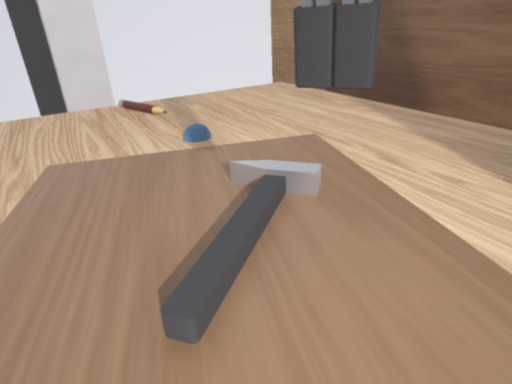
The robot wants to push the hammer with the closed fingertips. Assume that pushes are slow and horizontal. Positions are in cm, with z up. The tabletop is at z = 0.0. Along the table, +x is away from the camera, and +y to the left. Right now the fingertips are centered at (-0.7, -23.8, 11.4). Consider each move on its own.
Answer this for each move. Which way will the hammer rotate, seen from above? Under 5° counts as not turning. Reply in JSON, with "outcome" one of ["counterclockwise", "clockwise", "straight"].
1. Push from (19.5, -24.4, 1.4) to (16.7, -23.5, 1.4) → {"outcome": "straight"}
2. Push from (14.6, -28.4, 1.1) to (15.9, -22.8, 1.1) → {"outcome": "straight"}
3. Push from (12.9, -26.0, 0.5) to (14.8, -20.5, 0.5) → {"outcome": "clockwise"}
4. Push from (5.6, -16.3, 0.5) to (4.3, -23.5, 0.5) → {"outcome": "counterclockwise"}
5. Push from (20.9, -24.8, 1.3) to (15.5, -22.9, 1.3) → {"outcome": "straight"}
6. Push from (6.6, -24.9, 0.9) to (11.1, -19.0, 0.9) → {"outcome": "clockwise"}
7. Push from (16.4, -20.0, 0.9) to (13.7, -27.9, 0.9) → {"outcome": "counterclockwise"}
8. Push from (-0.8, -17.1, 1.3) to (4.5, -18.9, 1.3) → {"outcome": "straight"}
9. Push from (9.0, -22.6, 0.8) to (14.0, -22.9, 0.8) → {"outcome": "clockwise"}
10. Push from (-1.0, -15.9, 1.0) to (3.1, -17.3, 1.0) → {"outcome": "straight"}
